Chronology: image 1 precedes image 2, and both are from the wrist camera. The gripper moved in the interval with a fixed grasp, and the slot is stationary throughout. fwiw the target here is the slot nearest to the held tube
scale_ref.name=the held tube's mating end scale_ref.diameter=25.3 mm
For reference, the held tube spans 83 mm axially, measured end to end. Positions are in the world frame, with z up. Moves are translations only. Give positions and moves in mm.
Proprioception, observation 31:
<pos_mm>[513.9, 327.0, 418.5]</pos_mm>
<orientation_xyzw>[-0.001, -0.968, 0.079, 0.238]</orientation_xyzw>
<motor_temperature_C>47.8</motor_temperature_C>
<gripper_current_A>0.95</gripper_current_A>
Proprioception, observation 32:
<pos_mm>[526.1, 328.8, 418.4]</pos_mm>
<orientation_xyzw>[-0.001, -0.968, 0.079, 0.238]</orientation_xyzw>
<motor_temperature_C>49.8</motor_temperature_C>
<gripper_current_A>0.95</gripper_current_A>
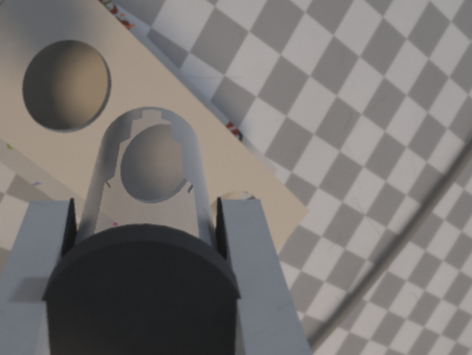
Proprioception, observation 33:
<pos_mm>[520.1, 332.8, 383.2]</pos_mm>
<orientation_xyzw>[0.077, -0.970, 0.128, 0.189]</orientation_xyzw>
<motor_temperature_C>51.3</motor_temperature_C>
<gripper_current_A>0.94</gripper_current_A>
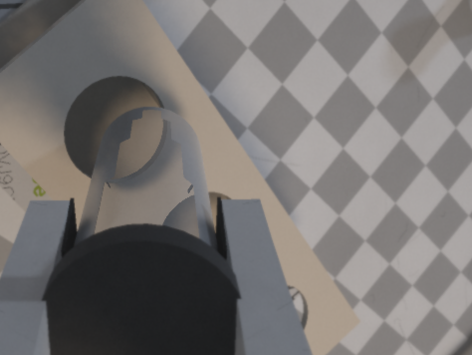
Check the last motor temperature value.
51.3 C
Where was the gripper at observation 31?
[513.9, 327.0, 418.5]
